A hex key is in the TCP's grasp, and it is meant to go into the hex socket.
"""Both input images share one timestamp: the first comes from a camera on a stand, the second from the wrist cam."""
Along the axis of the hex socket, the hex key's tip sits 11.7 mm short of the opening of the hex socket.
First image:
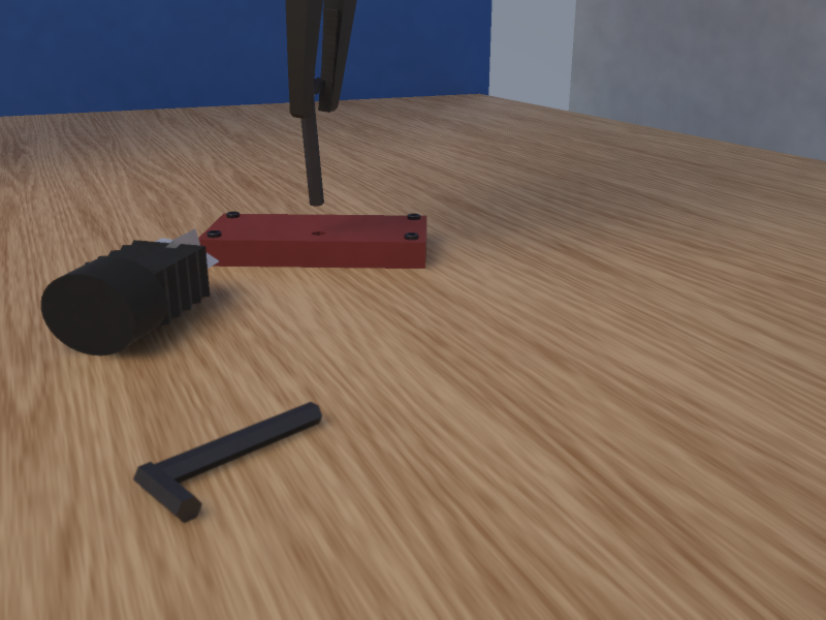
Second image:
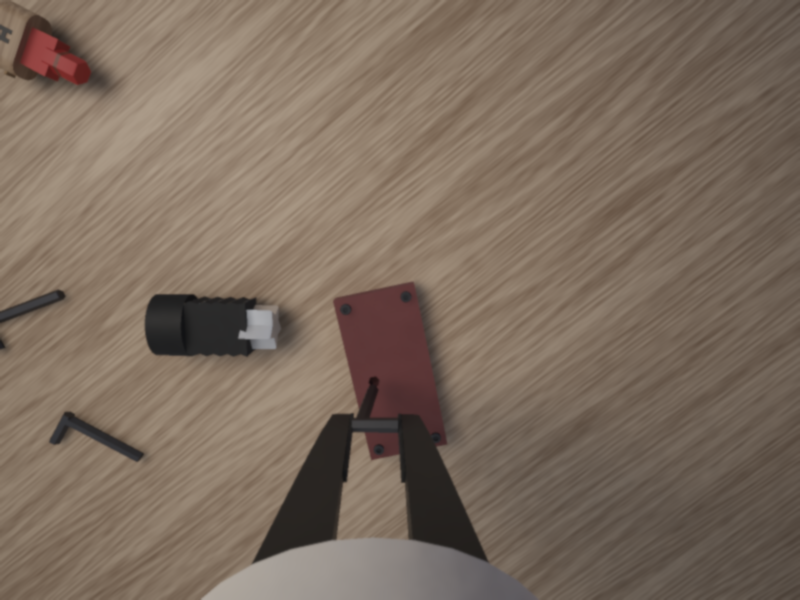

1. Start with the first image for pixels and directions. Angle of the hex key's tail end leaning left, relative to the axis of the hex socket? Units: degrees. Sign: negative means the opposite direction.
3
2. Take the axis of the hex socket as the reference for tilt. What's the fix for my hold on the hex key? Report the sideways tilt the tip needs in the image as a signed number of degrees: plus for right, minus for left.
-3°
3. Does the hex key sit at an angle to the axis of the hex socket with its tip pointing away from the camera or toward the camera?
away
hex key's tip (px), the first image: (317, 204)
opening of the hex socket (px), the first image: (318, 233)
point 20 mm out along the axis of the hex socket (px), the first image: (316, 183)
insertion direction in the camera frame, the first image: [0.00, 0.94, 0.35]
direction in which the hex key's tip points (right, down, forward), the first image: [0.05, 0.91, 0.41]
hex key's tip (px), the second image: (372, 389)
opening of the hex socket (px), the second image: (374, 381)
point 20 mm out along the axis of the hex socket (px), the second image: (372, 396)
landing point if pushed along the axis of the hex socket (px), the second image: (373, 381)
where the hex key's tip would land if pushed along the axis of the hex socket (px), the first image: (318, 233)
